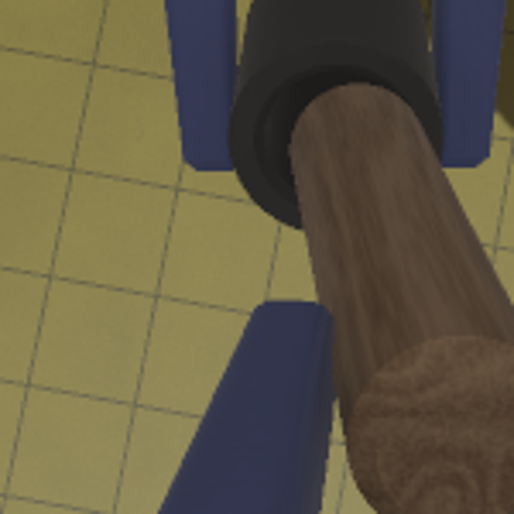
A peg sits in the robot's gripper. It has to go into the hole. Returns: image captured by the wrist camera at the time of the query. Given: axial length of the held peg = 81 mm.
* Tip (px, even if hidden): (355, 144)
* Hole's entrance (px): (336, 141)
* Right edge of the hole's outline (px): (408, 139)
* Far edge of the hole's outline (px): (337, 205)
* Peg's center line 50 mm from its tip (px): (406, 292)
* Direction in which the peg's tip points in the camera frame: [-0.13, -0.21, 0.97]
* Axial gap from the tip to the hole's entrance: 1 mm
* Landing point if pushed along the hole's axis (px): (355, 140)
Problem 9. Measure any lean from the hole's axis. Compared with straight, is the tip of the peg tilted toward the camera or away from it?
The tip is tilted 7.8° away from the camera.
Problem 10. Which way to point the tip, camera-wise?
Toward the camera.
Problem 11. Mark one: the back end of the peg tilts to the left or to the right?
right
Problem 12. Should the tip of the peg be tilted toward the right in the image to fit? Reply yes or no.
yes
